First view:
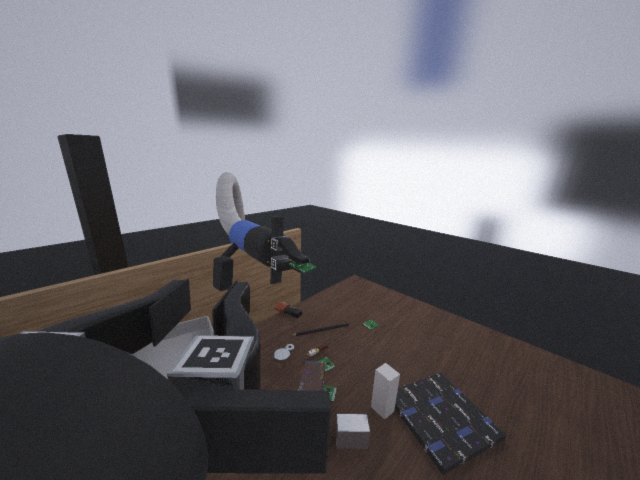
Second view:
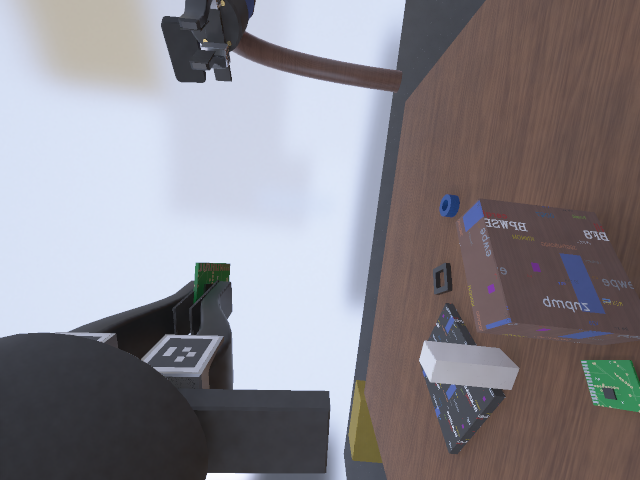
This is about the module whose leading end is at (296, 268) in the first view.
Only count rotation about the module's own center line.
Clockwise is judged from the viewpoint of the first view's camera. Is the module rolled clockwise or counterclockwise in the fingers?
Clockwise

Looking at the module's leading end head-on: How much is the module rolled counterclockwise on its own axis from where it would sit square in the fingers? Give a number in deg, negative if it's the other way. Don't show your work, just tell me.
-13

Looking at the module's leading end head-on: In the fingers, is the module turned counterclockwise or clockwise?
Clockwise

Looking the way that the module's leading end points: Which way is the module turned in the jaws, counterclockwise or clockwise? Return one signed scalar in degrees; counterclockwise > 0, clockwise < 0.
13
